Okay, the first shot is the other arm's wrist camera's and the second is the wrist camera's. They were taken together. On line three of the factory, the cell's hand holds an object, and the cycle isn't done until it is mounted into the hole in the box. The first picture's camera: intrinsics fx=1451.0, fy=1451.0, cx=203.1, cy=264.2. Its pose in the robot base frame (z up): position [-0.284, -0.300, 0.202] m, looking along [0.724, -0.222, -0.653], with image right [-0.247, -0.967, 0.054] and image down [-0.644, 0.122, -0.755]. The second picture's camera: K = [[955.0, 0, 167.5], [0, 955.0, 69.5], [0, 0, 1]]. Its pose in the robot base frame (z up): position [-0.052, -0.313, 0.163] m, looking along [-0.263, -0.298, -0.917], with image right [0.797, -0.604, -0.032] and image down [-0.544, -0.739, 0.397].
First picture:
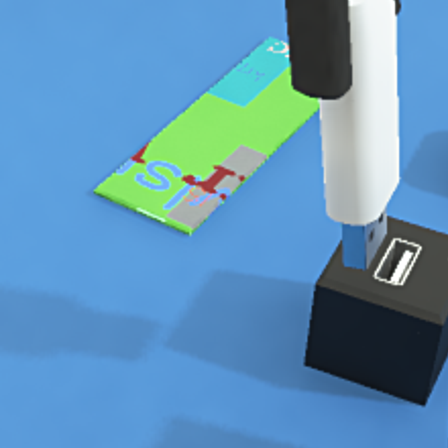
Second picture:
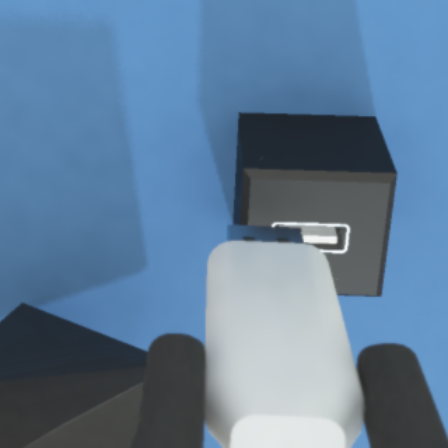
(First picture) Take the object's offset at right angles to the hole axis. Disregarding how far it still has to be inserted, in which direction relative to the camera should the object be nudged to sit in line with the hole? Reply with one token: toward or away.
away

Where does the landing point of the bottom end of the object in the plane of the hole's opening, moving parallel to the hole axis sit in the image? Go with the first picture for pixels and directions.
x=360, y=281

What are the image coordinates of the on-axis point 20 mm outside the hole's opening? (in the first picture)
x=413, y=179

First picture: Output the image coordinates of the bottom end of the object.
x=365, y=249

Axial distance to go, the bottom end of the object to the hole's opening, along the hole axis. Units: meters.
0.0078 m

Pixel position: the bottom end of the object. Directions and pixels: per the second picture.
x=263, y=238

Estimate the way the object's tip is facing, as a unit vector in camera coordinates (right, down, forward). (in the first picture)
[0.10, 0.78, 0.61]

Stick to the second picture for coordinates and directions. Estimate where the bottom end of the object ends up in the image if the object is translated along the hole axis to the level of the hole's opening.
x=260, y=212

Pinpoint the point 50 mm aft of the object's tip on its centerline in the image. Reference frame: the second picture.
x=285, y=422

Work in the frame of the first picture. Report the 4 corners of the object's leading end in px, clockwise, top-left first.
x=364, y=228, x=387, y=232, x=366, y=271, x=343, y=266

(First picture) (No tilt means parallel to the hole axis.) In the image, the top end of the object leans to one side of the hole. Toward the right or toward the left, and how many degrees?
Toward the left, 9°

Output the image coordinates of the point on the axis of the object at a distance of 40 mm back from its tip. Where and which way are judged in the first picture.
x=357, y=61

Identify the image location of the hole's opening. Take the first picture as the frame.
x=397, y=261

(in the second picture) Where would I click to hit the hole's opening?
x=309, y=237

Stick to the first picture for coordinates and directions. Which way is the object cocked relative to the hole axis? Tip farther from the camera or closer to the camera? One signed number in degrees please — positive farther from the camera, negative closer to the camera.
-1

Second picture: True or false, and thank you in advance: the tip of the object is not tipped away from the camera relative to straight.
False

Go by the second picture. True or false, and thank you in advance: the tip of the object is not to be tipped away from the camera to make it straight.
True
